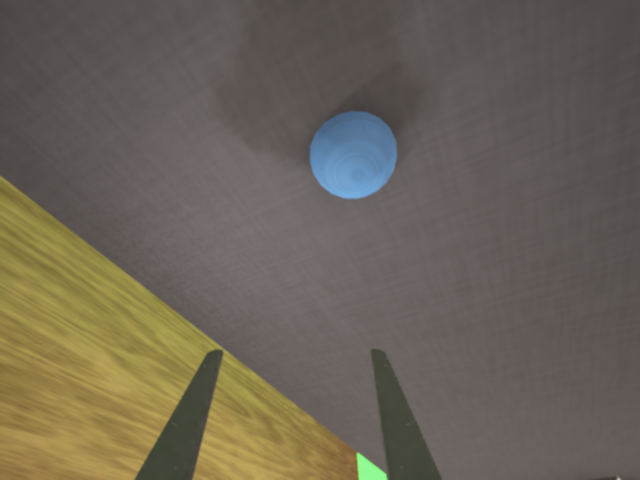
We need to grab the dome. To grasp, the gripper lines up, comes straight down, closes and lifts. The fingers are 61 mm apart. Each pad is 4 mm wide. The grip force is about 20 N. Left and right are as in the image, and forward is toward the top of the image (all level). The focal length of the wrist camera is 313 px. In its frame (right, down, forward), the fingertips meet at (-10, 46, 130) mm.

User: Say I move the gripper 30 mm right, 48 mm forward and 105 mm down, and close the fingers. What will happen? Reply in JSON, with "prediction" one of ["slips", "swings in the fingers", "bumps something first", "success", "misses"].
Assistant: {"prediction": "slips"}

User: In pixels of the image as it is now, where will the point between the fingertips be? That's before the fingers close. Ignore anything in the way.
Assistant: (355, 138)

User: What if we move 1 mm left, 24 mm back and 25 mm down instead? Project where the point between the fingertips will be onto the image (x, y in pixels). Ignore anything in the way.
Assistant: (299, 331)

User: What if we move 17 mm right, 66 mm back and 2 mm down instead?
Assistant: (333, 411)

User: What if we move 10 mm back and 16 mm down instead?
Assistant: (298, 331)

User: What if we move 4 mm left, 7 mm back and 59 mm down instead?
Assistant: (296, 264)

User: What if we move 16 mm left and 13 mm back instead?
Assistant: (261, 367)

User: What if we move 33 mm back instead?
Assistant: (299, 387)

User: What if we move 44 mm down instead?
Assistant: (301, 273)
